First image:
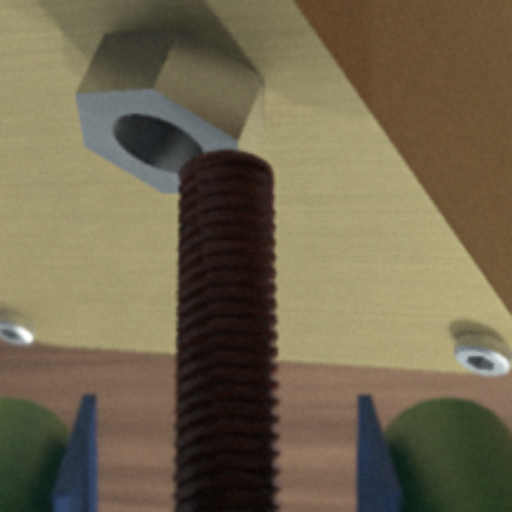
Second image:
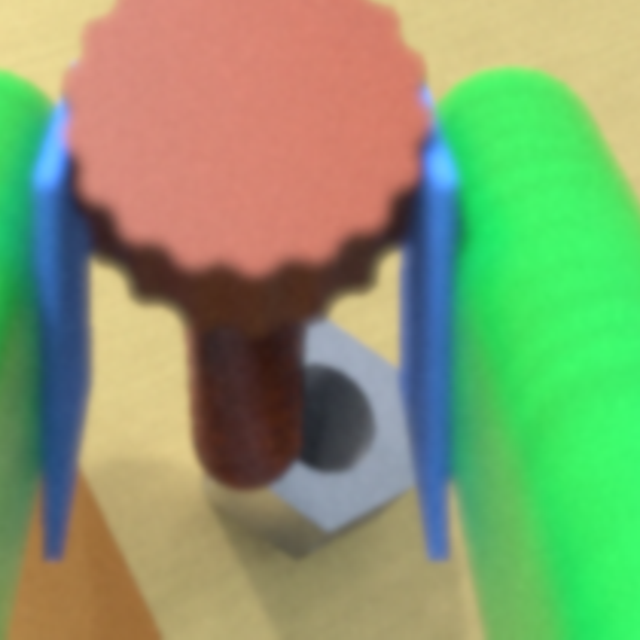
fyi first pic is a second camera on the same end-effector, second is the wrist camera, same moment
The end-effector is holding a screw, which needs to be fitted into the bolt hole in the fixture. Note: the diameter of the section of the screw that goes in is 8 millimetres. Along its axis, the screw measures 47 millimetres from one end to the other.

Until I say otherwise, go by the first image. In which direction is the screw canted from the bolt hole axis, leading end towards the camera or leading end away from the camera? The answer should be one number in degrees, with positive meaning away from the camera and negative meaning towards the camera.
6
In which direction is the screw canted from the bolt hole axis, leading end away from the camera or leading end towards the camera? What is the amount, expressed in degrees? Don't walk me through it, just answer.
Away, 6°
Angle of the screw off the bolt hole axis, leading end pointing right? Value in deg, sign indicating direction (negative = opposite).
-19
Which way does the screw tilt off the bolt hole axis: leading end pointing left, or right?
Left
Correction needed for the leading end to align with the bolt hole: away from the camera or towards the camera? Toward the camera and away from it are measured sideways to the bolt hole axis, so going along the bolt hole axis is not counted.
Away
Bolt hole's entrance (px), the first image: (158, 144)
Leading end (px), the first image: (226, 173)
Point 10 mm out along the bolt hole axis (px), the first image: (114, 242)
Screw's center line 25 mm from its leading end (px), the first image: (226, 467)
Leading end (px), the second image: (245, 438)
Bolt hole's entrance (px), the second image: (323, 417)
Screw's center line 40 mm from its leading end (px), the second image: (245, 167)
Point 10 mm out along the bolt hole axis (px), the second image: (375, 364)
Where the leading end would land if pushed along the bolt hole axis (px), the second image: (233, 452)
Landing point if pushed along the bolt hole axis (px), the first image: (238, 146)
